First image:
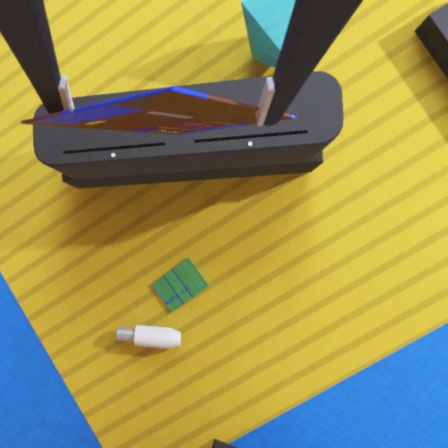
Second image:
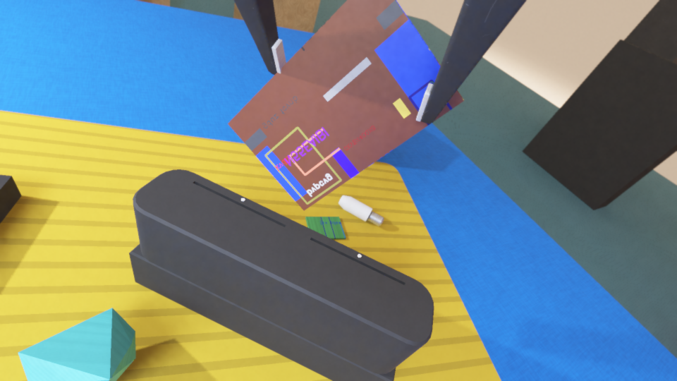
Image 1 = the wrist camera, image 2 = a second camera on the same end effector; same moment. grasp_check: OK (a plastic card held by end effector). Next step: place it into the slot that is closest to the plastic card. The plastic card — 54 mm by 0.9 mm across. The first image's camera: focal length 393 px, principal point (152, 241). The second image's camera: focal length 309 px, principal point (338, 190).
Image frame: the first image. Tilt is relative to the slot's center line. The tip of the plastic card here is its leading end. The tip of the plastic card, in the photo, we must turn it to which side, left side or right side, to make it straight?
left
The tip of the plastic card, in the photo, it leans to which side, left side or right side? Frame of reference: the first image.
right
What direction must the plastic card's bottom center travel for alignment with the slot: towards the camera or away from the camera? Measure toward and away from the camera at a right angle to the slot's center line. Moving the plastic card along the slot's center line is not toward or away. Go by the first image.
away
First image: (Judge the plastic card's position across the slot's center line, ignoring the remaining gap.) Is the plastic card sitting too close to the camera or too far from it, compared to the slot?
Too close
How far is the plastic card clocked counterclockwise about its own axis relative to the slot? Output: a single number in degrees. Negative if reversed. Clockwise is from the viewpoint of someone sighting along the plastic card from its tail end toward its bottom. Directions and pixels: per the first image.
-3
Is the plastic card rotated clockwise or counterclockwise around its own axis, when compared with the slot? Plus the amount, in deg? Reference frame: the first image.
clockwise, 3°
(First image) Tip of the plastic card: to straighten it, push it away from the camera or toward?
Toward
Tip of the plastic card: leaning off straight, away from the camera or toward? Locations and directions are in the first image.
Away
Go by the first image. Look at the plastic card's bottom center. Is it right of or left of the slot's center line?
left
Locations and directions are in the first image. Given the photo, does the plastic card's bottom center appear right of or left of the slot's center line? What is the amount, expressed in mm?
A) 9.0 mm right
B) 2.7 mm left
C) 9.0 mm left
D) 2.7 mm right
C
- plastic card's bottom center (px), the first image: (231, 126)
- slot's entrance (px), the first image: (249, 136)
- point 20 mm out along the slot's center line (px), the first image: (253, 124)
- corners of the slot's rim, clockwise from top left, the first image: (195, 139), (306, 130), (306, 133), (195, 142)
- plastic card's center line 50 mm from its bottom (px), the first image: (164, 118)
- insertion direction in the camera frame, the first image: [0.16, 0.01, 0.99]
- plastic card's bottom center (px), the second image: (267, 168)
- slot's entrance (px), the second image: (239, 203)
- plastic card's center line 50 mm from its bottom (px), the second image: (345, 102)
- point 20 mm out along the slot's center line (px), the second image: (243, 176)
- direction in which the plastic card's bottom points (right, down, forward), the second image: [-0.74, 0.50, 0.44]
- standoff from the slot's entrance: 28.8 mm
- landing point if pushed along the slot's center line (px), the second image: (258, 208)
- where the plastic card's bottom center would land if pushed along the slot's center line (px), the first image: (229, 143)
